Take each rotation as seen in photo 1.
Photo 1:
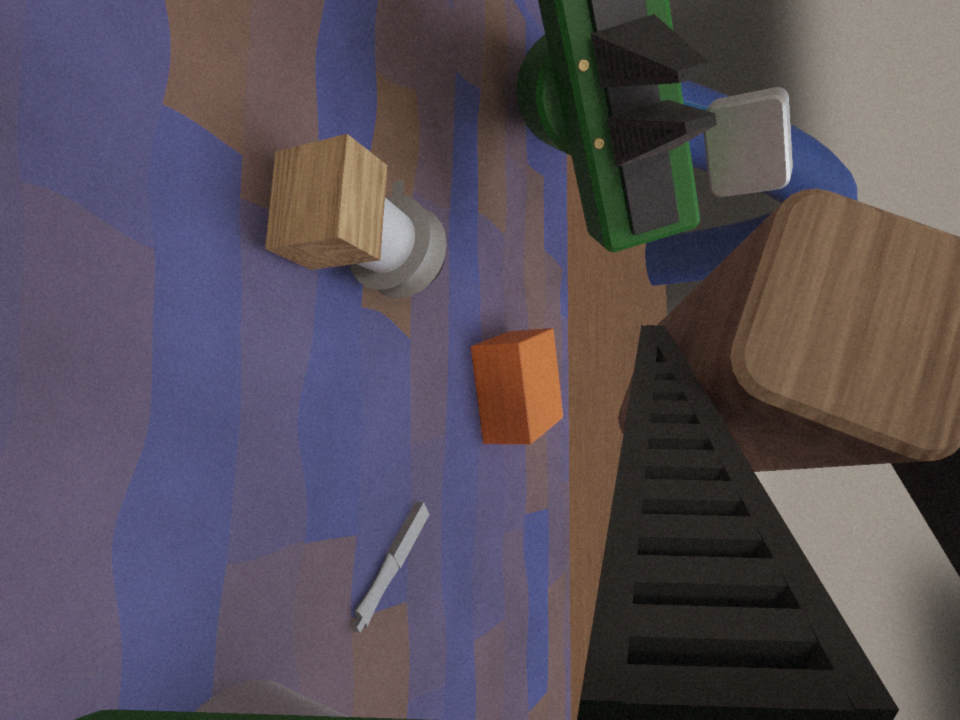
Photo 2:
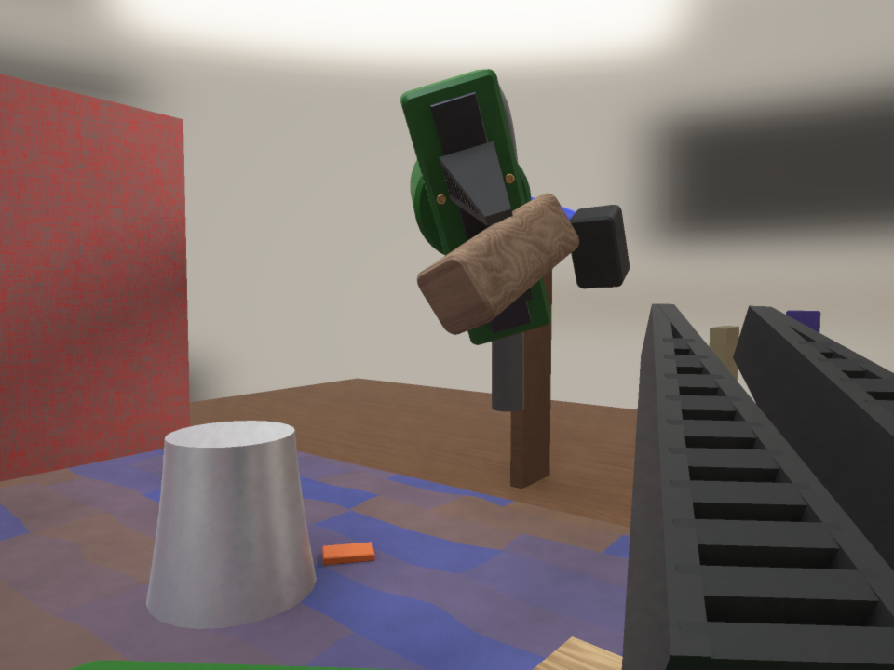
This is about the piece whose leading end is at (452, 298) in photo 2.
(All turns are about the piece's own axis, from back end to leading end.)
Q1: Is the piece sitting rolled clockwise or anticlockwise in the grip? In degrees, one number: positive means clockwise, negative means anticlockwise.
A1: 20
